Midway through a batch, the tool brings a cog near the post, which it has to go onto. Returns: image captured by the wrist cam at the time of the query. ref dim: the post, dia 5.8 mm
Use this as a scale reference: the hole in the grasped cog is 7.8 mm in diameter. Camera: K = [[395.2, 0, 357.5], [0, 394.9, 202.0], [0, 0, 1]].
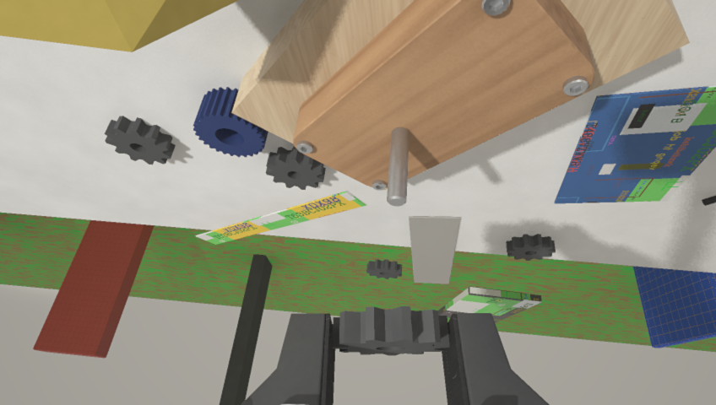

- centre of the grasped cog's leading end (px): (389, 319)
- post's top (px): (396, 202)
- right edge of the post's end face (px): (404, 203)
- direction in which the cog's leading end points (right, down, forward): [0.00, -0.89, 0.46]
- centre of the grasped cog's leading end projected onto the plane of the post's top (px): (395, 214)
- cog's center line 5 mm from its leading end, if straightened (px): (388, 338)
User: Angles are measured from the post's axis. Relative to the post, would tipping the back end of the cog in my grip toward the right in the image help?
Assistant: No
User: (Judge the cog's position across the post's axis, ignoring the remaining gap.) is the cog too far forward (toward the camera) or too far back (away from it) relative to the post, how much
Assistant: too far back, 8 mm
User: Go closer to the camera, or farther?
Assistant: Closer.
